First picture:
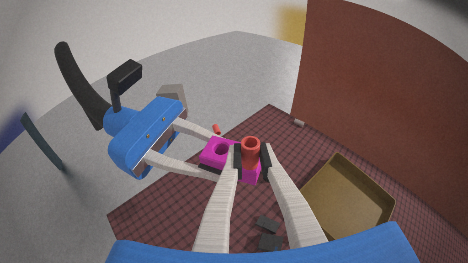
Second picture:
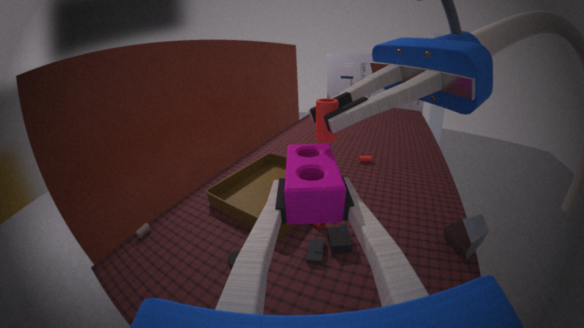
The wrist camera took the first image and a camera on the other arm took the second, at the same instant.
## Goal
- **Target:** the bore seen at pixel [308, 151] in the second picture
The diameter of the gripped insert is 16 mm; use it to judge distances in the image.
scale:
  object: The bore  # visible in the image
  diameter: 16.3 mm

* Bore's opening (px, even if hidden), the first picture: x=247, y=155
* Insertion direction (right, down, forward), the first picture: [0.05, 0.74, 0.68]
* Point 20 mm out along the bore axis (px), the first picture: x=247, y=141
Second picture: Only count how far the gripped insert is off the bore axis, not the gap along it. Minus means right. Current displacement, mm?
-13 mm
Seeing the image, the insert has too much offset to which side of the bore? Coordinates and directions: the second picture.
The right
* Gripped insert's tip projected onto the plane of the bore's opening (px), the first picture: x=249, y=167
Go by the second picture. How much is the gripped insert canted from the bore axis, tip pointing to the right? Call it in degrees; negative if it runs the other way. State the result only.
0
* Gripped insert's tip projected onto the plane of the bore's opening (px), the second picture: x=326, y=146
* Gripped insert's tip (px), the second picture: x=326, y=138
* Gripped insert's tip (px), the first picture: x=249, y=163
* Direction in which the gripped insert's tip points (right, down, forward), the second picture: [0.05, 0.89, 0.45]
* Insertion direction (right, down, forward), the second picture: [0.05, 0.89, 0.45]
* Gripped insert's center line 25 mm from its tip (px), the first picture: x=250, y=145
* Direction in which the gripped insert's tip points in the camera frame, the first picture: [0.05, 0.74, 0.68]
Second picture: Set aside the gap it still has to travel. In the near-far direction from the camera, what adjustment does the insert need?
Move it nearer the camera.
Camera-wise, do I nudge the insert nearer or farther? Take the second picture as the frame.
nearer
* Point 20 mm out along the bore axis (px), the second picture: x=308, y=125
